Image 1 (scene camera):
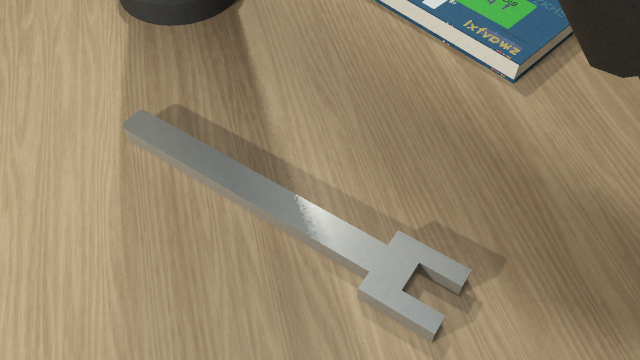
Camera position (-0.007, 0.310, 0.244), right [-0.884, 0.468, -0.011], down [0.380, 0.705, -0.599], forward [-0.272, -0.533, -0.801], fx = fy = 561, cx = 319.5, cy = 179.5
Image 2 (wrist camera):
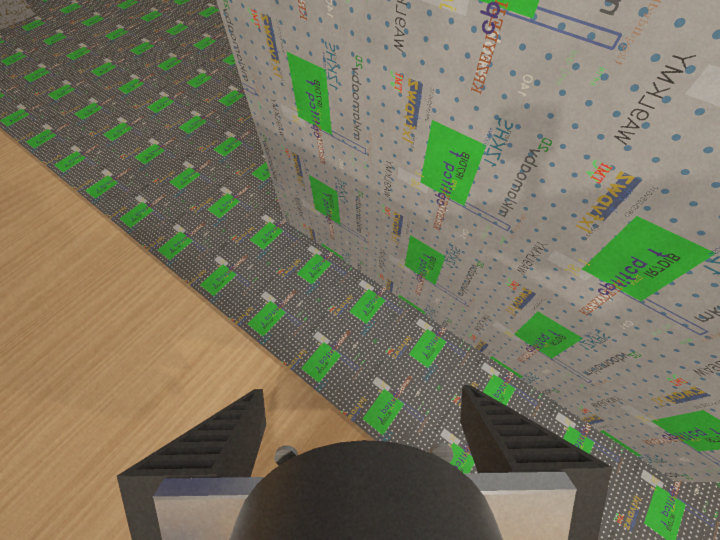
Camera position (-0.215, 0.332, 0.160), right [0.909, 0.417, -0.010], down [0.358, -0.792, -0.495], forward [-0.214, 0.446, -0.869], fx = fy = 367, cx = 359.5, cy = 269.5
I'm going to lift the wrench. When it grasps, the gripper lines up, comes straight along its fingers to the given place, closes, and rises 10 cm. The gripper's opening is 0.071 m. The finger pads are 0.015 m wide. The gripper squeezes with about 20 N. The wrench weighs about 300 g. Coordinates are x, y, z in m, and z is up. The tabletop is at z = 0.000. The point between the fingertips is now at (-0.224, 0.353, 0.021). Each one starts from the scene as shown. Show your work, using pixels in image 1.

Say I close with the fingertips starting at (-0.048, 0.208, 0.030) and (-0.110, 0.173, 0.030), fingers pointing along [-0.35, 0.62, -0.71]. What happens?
Open fingertips: (298, 275) and (380, 164)
Their height above the table: 0.030 m
Way in: clear.
Between the pads: nothing. They close 0.020 m to the side of it.
Answer: The fingers miss it, and close on air.

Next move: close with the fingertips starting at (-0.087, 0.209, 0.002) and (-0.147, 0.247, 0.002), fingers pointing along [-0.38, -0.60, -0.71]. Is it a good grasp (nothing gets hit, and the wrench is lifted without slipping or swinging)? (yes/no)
Open fingertips: (373, 269) and (524, 280)
Their height above the table: 0.002 m
Way in: a finger hits the wrench at (373, 297).
Answer: no

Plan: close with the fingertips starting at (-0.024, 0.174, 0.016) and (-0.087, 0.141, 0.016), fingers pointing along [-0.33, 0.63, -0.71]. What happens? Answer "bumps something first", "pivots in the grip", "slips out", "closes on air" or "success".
Open fingertips: (220, 253) and (309, 155)
Their height above the table: 0.016 m
Way in: clear.
Between the pads: nothing. They close 0.001 m short of it.
Answer: closes on air

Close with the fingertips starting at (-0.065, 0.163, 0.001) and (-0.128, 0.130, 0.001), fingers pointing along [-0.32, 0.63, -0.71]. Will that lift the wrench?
Open fingertips: (290, 218) and (363, 132)
Their height above the table: 0.001 m
Way in: a finger hits the wrench at (257, 194).
Answer: No

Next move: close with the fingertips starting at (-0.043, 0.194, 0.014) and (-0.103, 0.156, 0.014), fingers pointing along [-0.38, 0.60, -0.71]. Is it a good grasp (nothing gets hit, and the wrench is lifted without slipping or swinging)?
Open fingertips: (275, 273) and (348, 166)
Their height above the table: 0.014 m
Way in: clear.
The fingers overlap it by 0.003 m from their tips.
Width at the pads: 0.016 m
Once gripped, the pads press on it about 5° from head-on.
Weight: about 300 g
Center of mass: (288, 211)
The pads can hold that.
Answer: Yes

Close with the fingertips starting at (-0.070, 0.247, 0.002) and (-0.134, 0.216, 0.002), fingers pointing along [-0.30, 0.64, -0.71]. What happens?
Open fingertips: (385, 354) and (462, 241)
Their height above the table: 0.002 m
Way in: a finger hits the table at (448, 231).
Answer: A finger hits the table on the way in.
